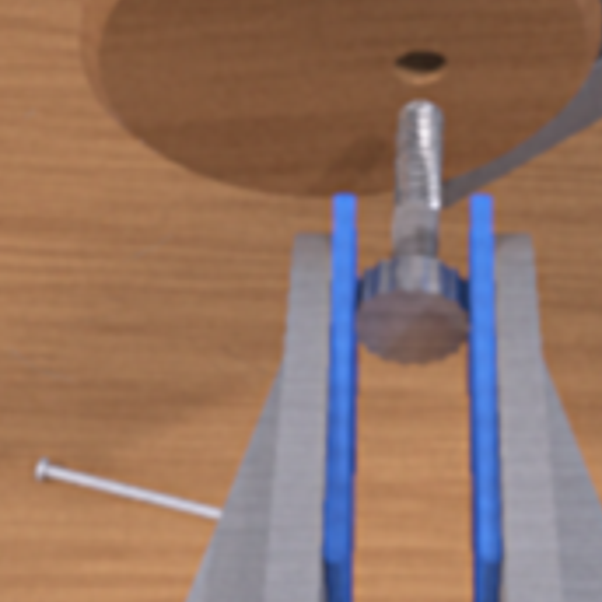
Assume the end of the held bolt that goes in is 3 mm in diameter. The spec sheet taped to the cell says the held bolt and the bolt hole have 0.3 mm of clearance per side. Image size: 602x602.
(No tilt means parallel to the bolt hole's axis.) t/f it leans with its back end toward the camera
true

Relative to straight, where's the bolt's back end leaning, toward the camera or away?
It's leaning toward the camera.

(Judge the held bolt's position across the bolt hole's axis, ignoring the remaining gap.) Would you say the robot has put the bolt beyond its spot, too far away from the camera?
Yes

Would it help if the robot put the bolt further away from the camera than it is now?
No

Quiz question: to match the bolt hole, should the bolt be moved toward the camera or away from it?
Toward it

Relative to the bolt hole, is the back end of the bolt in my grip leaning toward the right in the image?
No

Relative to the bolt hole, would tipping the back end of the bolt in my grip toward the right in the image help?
Yes
